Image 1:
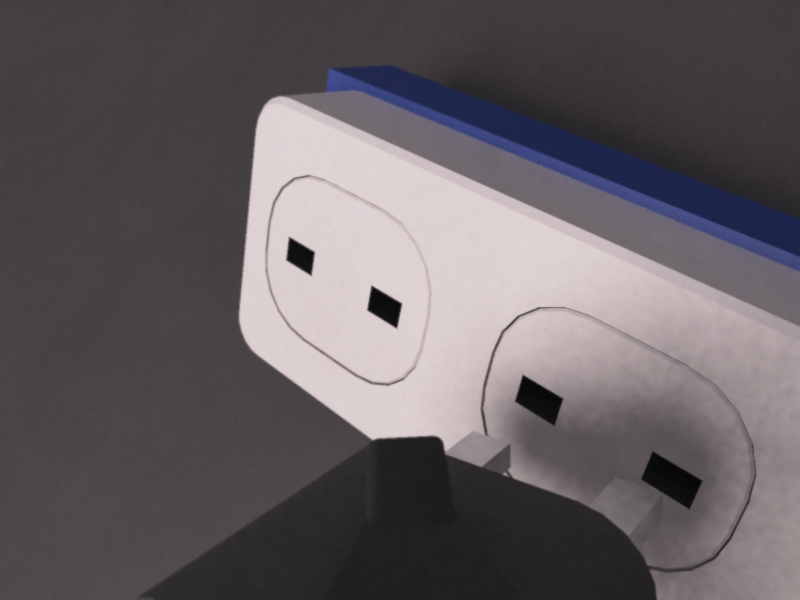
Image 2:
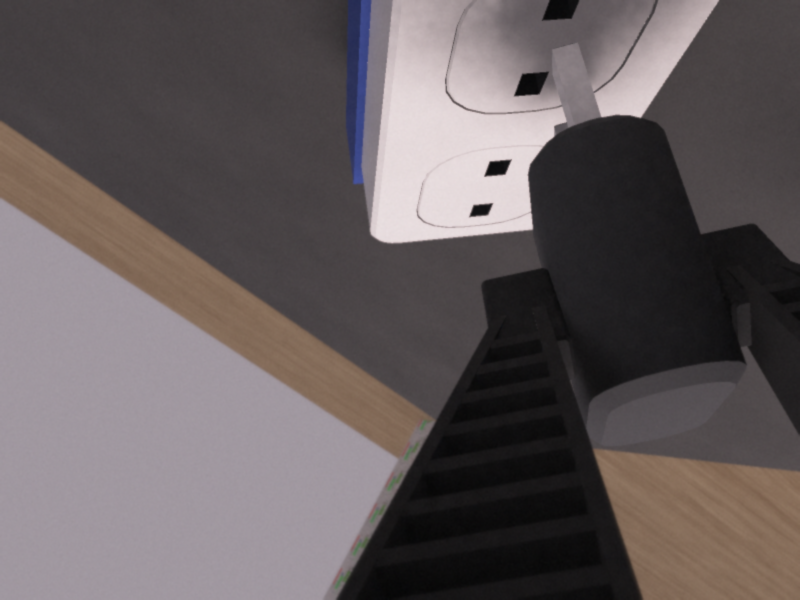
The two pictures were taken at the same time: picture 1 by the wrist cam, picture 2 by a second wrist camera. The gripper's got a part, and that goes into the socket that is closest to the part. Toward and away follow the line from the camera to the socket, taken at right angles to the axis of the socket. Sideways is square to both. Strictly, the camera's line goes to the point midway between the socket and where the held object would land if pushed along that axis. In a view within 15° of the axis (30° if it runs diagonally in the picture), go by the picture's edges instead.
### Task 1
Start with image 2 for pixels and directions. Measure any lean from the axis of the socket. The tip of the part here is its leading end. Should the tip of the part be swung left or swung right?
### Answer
It should be swung right.

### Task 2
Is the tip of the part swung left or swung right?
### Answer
It's swung left.

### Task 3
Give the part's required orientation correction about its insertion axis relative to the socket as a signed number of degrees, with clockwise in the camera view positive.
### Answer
15°

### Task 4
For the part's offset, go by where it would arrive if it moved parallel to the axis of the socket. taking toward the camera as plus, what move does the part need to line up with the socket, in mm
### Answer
+1 mm

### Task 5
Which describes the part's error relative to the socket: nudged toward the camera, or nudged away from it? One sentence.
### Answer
It's nudged away from the camera.

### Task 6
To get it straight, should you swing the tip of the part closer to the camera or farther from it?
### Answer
closer

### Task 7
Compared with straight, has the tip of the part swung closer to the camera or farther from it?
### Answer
farther

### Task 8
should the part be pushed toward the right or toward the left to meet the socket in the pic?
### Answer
toward the left

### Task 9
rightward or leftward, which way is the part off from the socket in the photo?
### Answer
rightward
